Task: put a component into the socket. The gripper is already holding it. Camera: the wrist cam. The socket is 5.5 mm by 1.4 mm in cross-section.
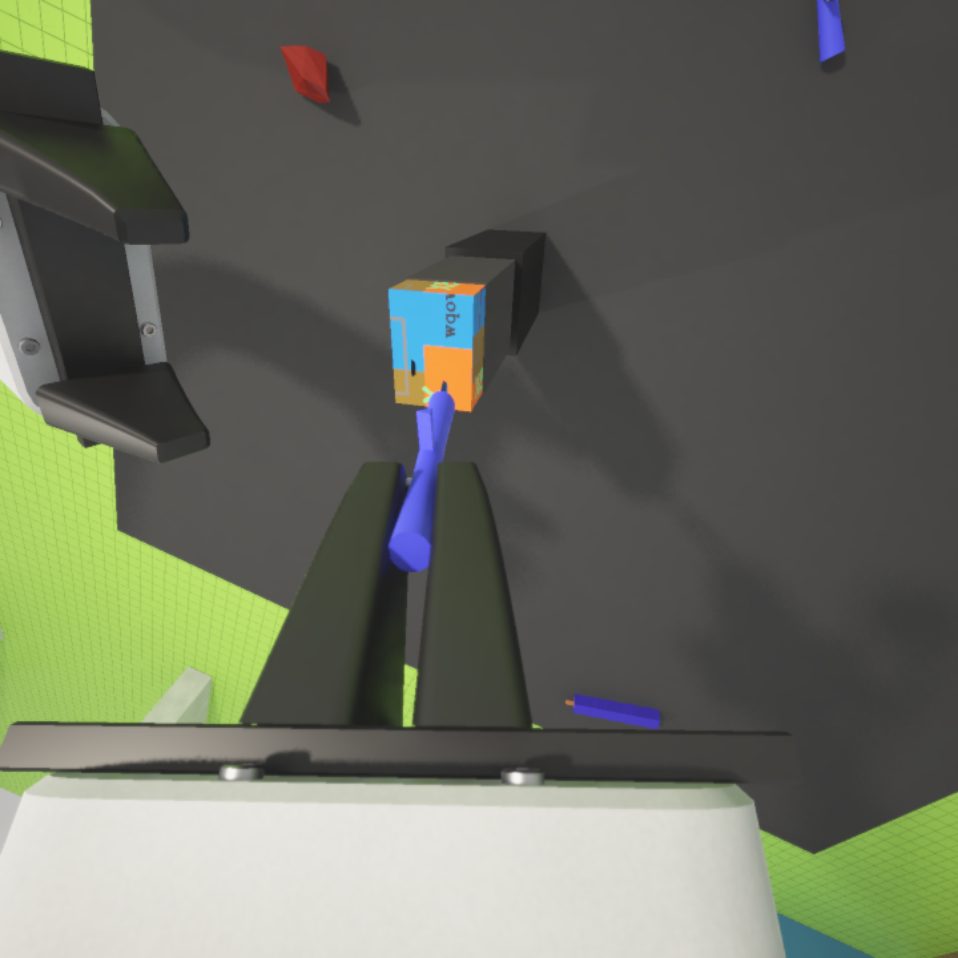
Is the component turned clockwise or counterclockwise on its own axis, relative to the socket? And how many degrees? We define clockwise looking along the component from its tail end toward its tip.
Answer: 2° counterclockwise
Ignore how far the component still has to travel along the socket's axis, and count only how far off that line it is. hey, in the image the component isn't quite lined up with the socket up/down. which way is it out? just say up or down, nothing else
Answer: down
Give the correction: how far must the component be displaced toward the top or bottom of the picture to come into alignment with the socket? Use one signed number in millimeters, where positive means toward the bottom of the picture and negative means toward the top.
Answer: -1.2 mm
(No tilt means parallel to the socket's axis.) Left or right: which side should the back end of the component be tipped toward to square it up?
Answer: Left
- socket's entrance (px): (413, 368)
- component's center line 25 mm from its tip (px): (436, 428)
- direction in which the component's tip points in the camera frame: [0.02, -0.53, 0.85]
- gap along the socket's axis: 11.4 mm
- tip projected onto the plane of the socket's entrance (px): (455, 375)
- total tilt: 11°
